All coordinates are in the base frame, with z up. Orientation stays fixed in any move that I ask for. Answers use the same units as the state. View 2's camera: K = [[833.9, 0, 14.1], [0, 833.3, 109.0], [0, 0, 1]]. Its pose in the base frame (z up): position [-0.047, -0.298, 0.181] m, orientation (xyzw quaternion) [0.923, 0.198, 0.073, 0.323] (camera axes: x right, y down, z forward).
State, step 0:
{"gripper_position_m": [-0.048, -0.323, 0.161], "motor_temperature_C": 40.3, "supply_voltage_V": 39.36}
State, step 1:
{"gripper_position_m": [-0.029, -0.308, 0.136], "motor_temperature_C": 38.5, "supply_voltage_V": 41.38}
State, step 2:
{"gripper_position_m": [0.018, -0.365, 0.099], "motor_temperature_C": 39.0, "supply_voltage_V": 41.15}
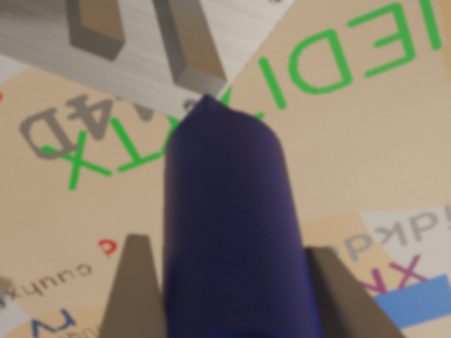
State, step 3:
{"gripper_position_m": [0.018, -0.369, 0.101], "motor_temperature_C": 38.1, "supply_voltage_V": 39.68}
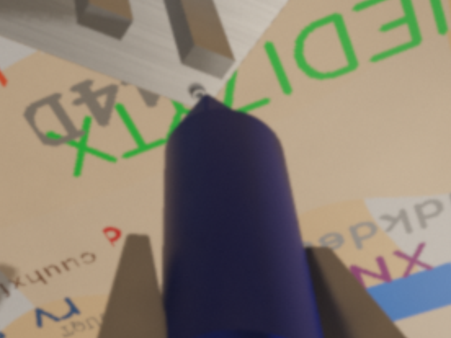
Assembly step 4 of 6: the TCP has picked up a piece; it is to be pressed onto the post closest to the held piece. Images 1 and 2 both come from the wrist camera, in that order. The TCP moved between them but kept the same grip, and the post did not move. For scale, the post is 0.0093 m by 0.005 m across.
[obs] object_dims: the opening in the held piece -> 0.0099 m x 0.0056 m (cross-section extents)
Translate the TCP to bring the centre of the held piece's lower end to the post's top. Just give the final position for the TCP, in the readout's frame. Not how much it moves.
[0.018, -0.367, 0.082]

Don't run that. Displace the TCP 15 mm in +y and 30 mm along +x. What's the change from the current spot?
[0.030, 0.015, 0.000]
